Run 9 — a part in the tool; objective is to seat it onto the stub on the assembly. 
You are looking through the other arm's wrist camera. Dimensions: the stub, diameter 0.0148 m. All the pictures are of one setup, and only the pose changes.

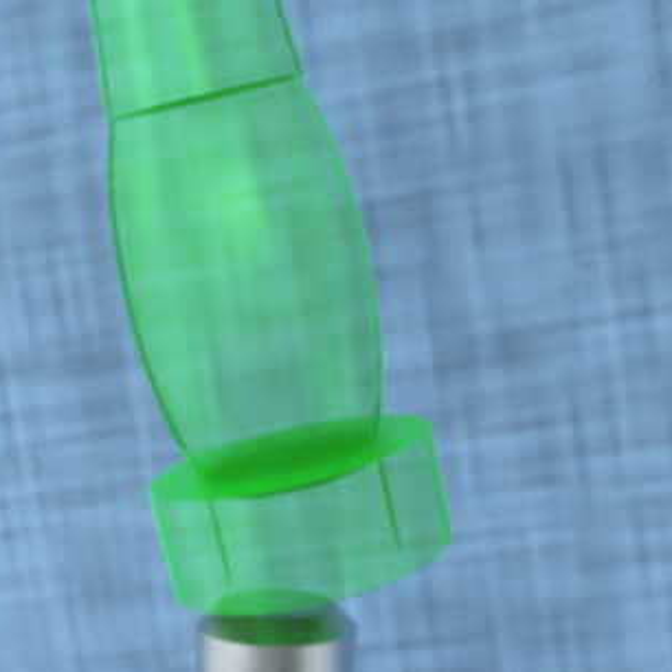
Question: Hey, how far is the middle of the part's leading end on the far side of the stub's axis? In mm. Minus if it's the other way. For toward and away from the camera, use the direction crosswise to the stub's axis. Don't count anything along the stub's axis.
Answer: 0.1

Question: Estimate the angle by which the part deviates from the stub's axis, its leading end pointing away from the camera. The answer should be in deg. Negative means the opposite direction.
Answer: 3

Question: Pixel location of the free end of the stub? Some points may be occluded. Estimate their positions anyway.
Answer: (276, 603)

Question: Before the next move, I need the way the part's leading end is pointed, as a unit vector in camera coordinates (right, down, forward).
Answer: [0.22, 0.94, 0.24]

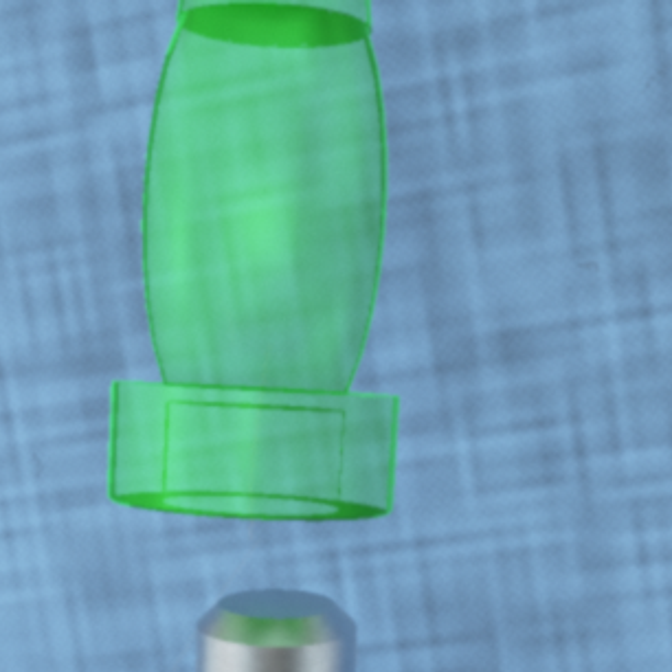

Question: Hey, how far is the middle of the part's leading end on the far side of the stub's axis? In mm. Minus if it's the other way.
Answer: 0.0

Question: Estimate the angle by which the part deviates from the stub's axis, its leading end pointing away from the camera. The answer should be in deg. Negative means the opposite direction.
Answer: -5

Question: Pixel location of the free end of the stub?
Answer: (276, 603)

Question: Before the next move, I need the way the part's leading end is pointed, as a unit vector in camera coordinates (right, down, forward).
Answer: [-0.05, 0.99, 0.11]

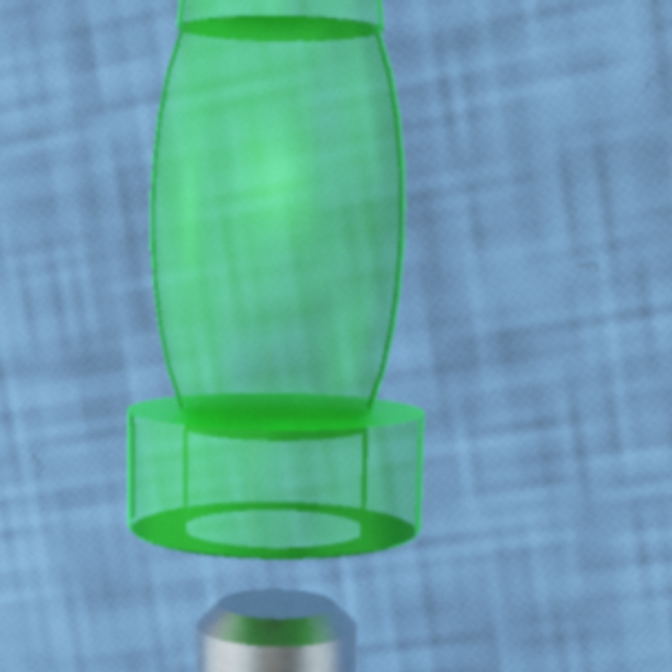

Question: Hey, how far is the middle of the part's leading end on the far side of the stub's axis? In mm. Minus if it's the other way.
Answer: -3.5

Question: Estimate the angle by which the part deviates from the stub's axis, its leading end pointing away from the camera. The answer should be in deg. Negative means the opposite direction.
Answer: 0

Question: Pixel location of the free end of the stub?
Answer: (276, 603)

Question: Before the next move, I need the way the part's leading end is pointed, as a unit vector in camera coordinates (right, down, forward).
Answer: [-0.01, 0.98, 0.20]

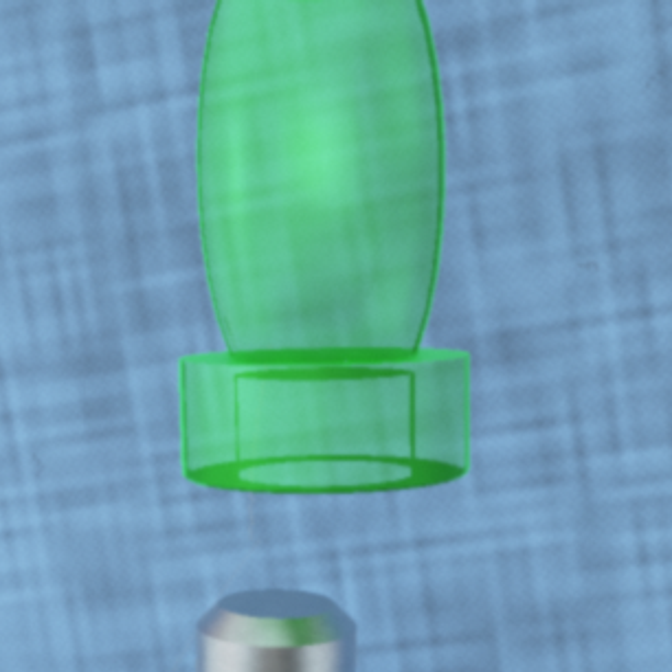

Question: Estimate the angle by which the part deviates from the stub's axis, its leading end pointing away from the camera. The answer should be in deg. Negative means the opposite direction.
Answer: -1

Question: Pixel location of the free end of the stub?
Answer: (276, 603)

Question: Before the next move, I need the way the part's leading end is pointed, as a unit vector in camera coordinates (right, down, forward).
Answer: [0.02, 0.98, 0.18]

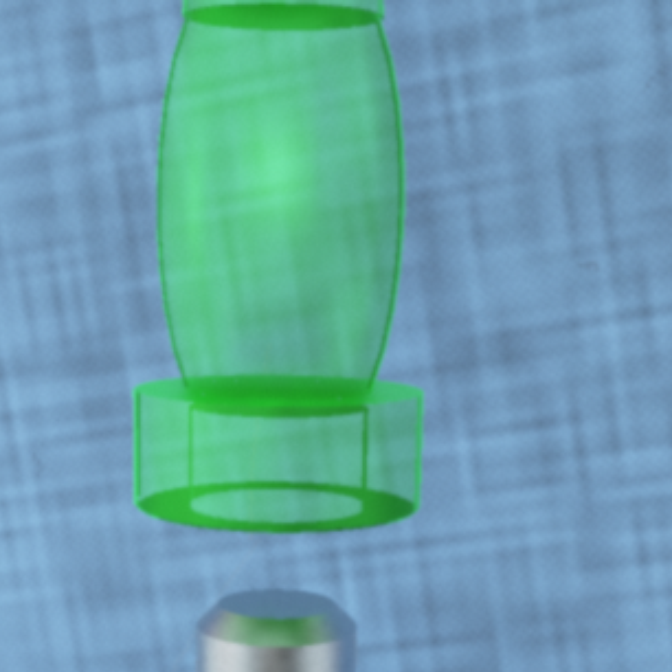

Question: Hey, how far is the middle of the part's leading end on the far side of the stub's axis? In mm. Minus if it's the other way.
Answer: 0.0

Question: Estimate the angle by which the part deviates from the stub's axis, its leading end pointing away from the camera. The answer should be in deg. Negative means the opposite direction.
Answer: 0

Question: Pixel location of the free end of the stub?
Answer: (276, 603)

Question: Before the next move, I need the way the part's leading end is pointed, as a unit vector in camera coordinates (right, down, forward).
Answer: [-0.01, 0.98, 0.20]

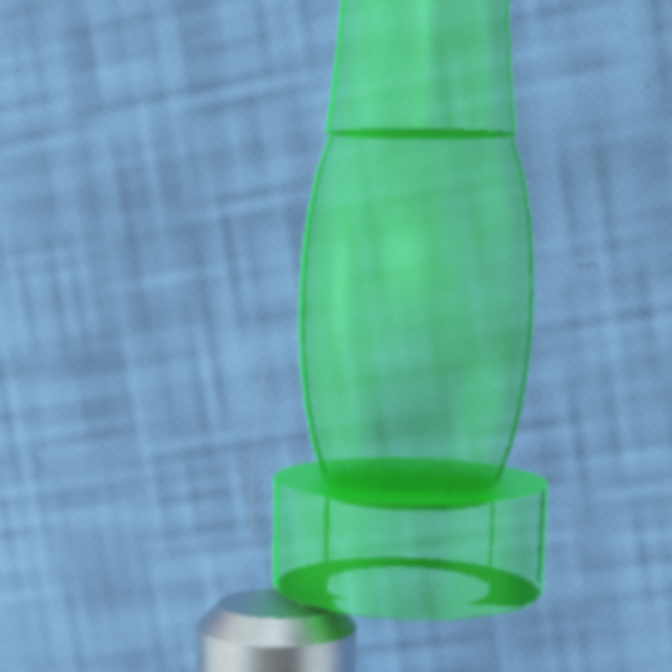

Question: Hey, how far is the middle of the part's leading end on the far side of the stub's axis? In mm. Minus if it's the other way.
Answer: 7.1

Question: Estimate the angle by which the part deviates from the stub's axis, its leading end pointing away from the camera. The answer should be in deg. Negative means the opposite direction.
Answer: 0

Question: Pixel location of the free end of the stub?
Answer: (276, 603)

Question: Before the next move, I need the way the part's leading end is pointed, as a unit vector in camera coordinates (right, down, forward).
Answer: [-0.01, 0.98, 0.20]

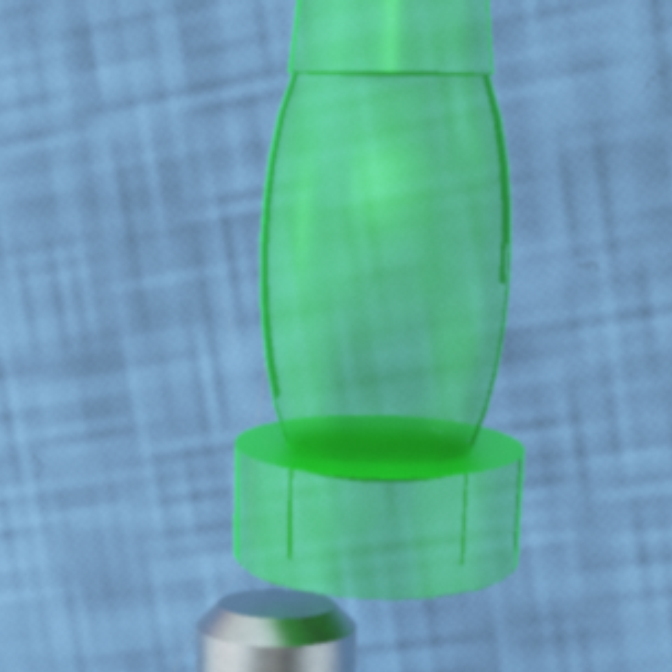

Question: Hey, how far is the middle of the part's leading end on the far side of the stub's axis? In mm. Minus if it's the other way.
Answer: 0.4

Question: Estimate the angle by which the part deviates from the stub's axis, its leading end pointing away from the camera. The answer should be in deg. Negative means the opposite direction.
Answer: 4

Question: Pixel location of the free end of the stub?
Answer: (276, 603)

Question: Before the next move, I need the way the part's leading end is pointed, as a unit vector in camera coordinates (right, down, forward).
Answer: [-0.01, 0.96, 0.27]

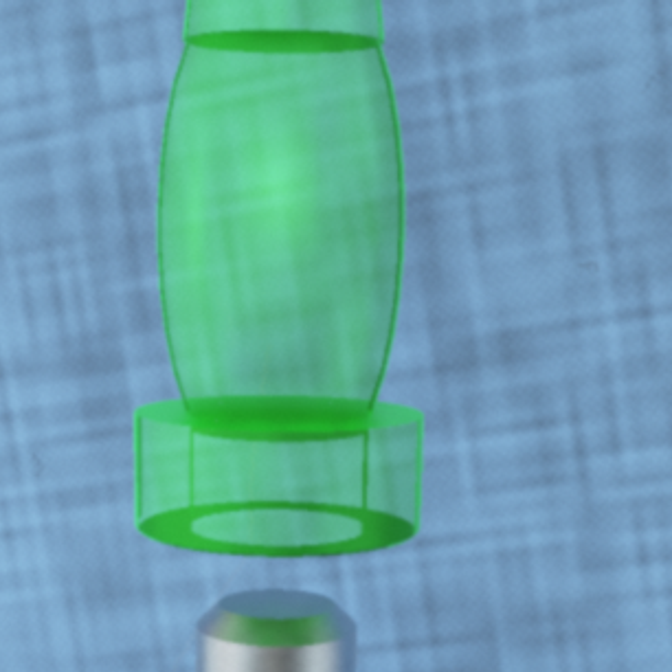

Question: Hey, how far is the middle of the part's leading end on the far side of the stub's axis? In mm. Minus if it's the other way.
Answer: 0.0

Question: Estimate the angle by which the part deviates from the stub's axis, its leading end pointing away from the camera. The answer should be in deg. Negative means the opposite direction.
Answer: 0

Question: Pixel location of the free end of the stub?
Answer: (276, 603)

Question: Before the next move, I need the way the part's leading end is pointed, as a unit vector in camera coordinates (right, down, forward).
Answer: [-0.01, 0.98, 0.20]
